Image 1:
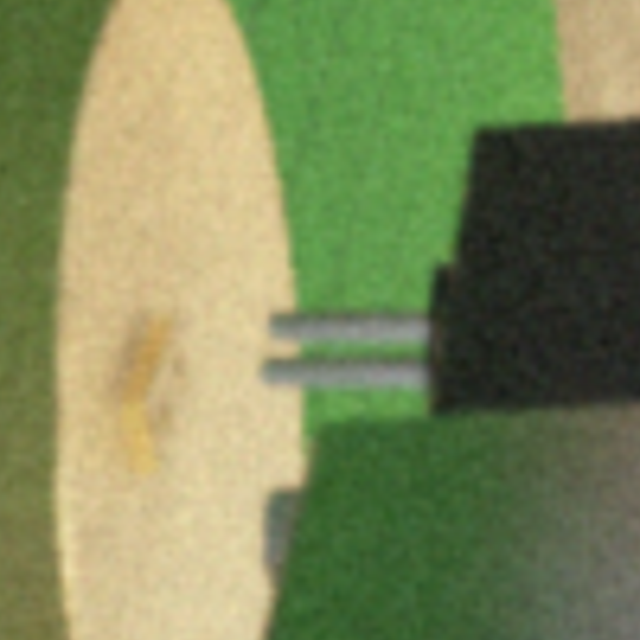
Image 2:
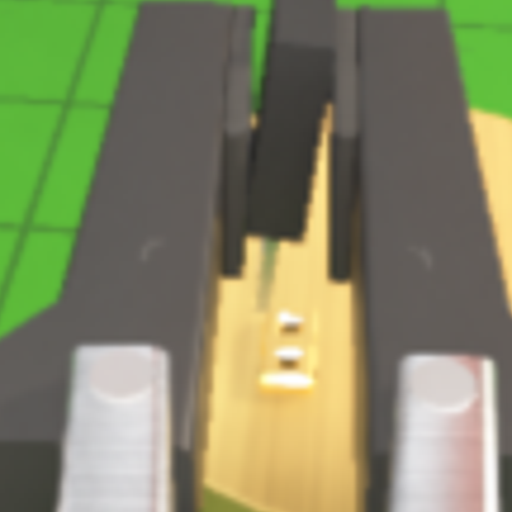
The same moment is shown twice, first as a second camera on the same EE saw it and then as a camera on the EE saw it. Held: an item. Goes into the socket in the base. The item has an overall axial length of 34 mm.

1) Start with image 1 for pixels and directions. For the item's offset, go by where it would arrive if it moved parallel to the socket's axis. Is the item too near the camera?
Yes
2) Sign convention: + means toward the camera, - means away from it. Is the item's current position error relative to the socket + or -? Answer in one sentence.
The error is +.
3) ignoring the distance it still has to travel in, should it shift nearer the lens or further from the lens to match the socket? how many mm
further from the lens, 1.4 mm
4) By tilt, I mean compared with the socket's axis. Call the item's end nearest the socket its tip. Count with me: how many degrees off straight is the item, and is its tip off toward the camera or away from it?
6 degrees, toward the camera.
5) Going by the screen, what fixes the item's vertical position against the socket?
Bring it lower
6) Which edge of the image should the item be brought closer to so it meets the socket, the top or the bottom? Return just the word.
bottom
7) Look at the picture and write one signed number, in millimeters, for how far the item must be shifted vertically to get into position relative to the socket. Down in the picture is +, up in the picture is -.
+2.6 mm
